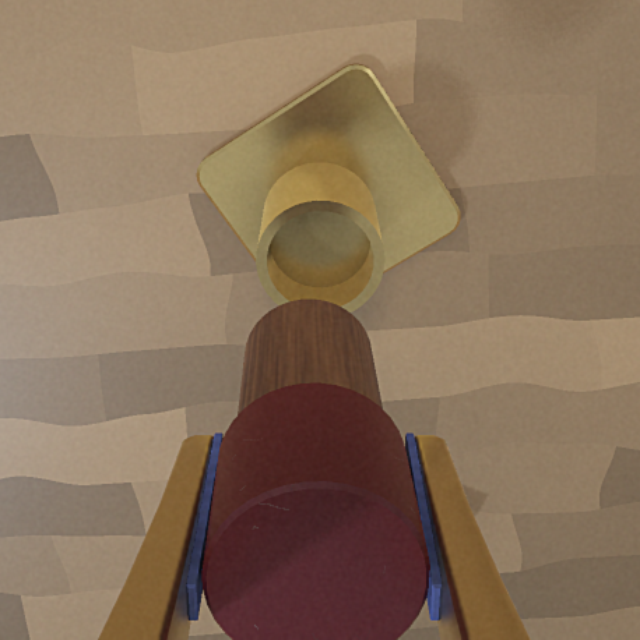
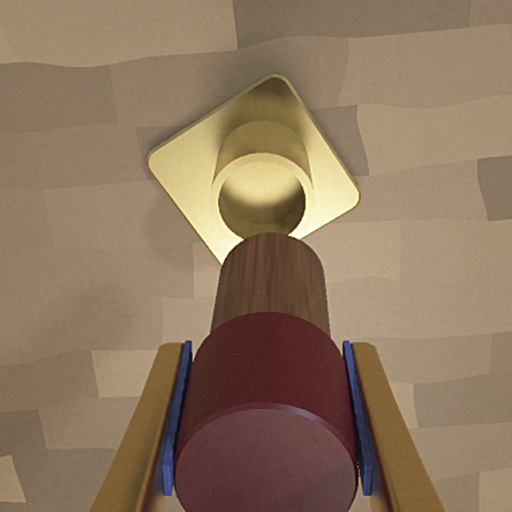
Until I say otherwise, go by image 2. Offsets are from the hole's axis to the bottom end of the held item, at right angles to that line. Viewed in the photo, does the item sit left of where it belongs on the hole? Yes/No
No
